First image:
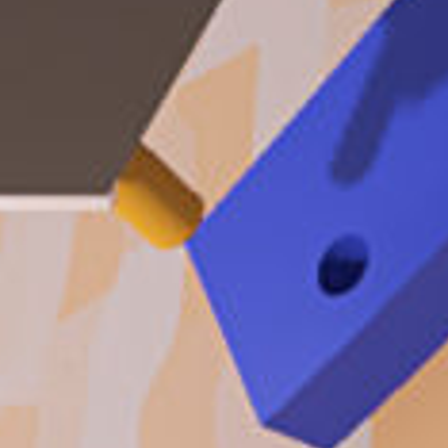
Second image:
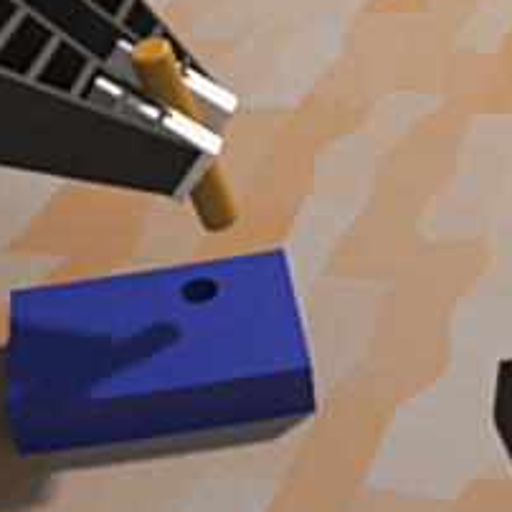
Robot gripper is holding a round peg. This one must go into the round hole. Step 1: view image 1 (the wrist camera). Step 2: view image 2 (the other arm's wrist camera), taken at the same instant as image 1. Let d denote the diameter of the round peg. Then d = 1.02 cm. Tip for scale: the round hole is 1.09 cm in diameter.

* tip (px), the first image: [181, 225]
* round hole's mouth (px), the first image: [342, 265]
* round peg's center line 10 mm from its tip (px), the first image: [139, 186]
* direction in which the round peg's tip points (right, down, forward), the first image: [0.68, 0.61, 0.41]
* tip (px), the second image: [221, 220]
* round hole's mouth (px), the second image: [199, 290]
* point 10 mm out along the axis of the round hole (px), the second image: [194, 263]
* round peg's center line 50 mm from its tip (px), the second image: [158, 73]
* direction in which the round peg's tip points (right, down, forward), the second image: [0.31, 0.79, 0.53]
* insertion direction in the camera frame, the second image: [0.13, 0.87, 0.48]
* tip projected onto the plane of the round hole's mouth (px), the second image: [232, 294]
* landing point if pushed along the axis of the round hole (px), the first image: [297, 289]
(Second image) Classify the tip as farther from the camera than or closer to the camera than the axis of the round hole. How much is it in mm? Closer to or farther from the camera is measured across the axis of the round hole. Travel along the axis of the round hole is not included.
closer, 3.9 mm
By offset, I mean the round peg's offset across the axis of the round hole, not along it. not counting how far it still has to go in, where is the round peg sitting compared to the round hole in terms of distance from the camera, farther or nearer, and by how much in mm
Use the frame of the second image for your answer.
nearer, 3.9 mm
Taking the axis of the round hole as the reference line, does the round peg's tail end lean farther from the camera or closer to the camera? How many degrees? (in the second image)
closer, 4 degrees
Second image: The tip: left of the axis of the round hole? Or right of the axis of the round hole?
right
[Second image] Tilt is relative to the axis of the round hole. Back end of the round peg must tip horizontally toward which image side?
Right
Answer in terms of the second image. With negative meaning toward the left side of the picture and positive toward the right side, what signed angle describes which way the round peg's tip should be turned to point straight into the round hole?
-11°
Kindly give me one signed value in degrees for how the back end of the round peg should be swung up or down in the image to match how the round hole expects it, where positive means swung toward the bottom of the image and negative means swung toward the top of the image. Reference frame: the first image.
+12°
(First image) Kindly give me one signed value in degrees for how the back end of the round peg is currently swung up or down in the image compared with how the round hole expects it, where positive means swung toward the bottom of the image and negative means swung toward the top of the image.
-12°
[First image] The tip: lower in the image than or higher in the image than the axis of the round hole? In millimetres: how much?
lower, 7.0 mm
